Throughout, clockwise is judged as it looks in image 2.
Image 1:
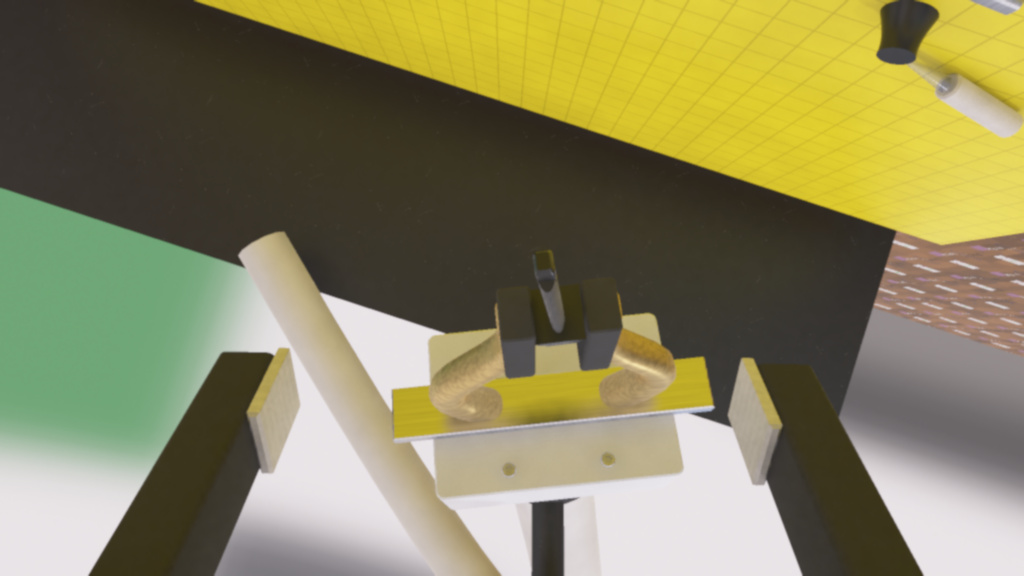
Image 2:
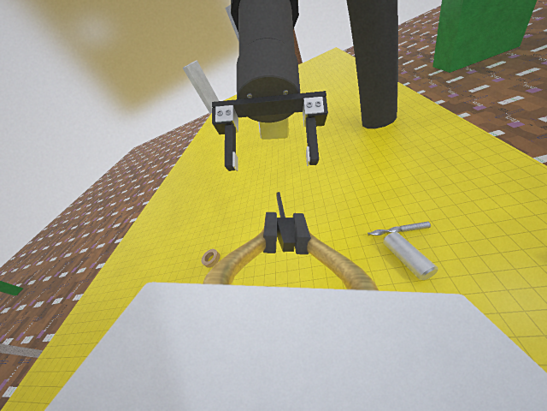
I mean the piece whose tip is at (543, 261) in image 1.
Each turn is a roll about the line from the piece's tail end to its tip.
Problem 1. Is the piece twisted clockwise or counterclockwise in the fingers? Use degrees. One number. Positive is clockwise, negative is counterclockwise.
0
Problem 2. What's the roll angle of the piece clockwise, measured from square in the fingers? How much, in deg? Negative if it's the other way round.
0
